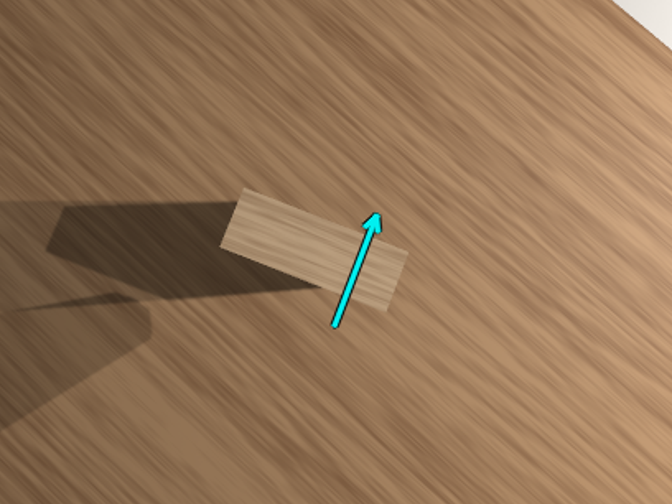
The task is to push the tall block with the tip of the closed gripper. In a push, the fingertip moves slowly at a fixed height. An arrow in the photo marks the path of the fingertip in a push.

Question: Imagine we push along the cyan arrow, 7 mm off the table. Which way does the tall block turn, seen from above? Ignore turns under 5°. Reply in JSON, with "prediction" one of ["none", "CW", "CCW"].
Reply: {"prediction": "CCW"}

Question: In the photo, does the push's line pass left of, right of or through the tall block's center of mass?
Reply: Right of it

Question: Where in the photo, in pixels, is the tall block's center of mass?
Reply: (319, 245)

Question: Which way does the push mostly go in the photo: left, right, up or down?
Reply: up

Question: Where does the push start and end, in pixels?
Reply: From (334, 325) to (376, 216)
